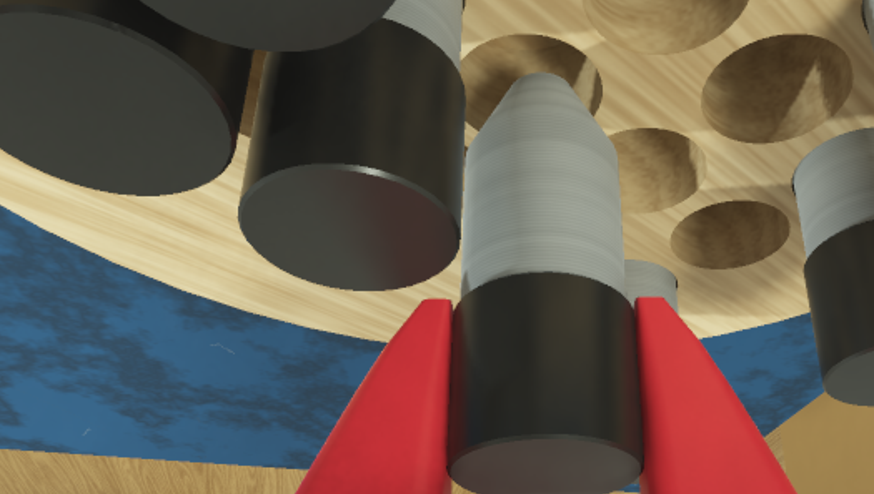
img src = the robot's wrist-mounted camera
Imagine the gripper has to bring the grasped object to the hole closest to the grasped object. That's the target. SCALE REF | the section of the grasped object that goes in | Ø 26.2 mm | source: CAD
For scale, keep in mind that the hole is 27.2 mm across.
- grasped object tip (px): (541, 96)
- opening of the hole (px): (527, 93)
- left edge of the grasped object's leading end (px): (508, 96)
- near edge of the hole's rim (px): (526, 33)
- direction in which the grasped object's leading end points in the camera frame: [-0.03, -0.90, 0.44]

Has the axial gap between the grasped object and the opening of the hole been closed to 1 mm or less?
yes
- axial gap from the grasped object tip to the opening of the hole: 0.2 mm
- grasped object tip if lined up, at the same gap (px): (527, 94)
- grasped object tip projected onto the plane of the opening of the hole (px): (541, 96)
